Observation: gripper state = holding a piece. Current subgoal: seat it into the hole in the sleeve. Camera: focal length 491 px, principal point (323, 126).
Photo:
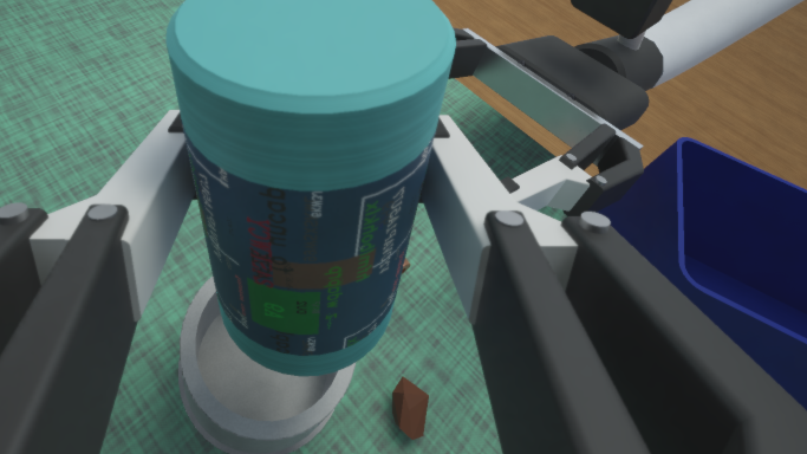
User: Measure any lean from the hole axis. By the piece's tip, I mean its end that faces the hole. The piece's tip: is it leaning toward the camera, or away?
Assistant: toward
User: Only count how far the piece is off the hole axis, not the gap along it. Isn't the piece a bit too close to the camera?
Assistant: No
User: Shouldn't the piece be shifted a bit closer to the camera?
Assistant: Yes
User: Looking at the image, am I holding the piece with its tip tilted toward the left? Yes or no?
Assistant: No
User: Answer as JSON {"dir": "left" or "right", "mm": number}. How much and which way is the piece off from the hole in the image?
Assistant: {"dir": "right", "mm": 6.6}
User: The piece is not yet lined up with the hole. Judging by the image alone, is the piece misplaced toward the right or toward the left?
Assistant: Toward the right
